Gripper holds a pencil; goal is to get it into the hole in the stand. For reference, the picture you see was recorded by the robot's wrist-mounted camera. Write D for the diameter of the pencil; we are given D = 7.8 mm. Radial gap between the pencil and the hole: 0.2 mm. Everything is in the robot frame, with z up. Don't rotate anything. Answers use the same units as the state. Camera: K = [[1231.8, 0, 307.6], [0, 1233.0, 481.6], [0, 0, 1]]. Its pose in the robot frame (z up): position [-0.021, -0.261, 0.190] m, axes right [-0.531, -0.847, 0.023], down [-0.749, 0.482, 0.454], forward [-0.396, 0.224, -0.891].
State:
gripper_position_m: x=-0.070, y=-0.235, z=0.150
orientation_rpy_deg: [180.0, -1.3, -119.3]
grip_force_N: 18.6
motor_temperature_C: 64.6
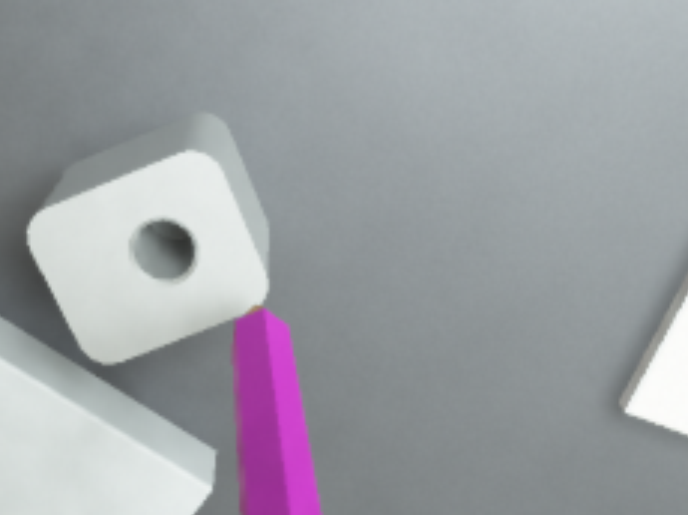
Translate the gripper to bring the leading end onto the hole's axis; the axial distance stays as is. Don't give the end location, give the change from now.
x=0.012, y=0.007, z=0.000
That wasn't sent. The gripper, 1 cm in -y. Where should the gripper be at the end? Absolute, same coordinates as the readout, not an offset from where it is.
x=-0.070, y=-0.245, z=0.150
